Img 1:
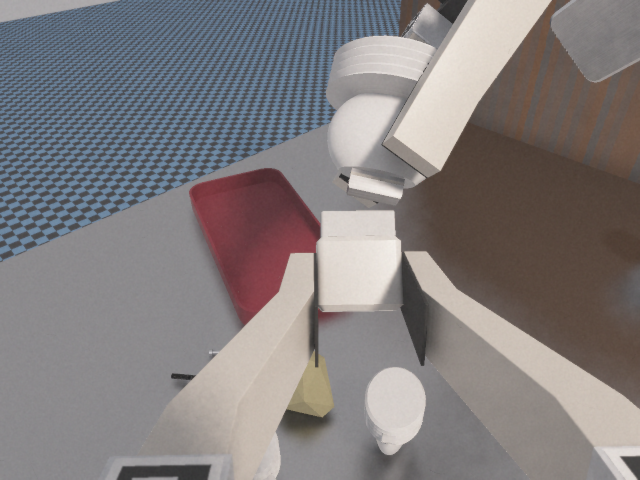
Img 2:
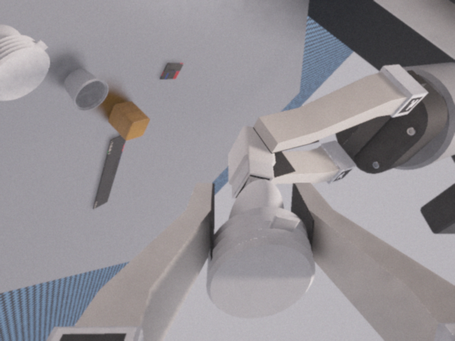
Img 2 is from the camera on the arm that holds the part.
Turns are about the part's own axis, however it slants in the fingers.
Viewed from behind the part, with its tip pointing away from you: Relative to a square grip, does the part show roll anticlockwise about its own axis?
No

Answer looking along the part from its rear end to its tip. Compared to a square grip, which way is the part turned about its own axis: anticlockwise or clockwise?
Clockwise

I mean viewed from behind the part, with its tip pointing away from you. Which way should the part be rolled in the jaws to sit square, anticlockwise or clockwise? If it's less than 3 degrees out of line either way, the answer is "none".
Anticlockwise
